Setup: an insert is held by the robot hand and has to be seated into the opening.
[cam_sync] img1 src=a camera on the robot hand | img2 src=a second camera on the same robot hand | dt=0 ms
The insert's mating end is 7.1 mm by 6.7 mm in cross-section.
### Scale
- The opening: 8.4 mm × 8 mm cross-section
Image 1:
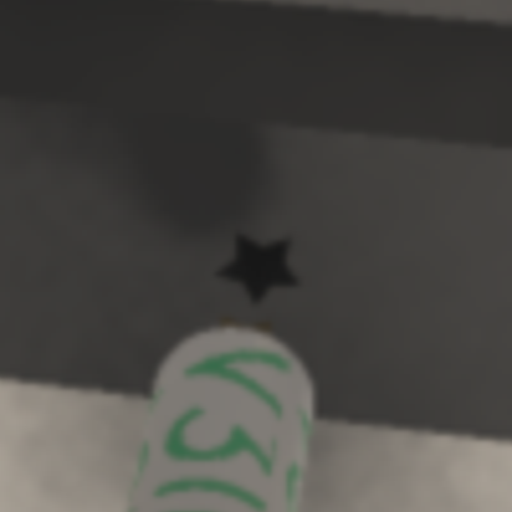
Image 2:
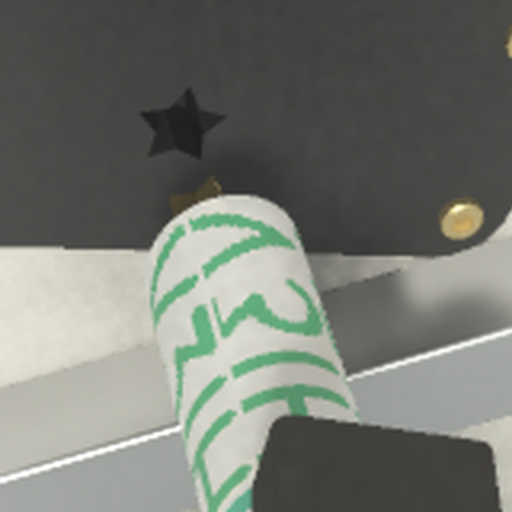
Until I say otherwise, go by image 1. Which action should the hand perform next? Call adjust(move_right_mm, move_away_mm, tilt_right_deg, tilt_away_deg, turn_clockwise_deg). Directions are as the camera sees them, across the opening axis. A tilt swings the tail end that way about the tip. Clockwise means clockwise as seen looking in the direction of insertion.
adjust(0.0, 0.0, 0, 0, 0)
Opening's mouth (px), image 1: (259, 267)
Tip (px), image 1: (244, 344)
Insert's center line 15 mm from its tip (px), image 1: (222, 456)
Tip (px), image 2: (204, 207)
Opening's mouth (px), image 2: (180, 127)
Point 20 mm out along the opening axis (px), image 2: (223, 272)
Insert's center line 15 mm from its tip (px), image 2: (238, 323)
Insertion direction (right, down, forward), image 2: [-0.18, -0.79, 0.59]
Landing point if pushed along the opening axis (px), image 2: (180, 127)
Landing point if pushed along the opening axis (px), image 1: (259, 267)

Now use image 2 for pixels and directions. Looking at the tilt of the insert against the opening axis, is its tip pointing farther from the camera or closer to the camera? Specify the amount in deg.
0°
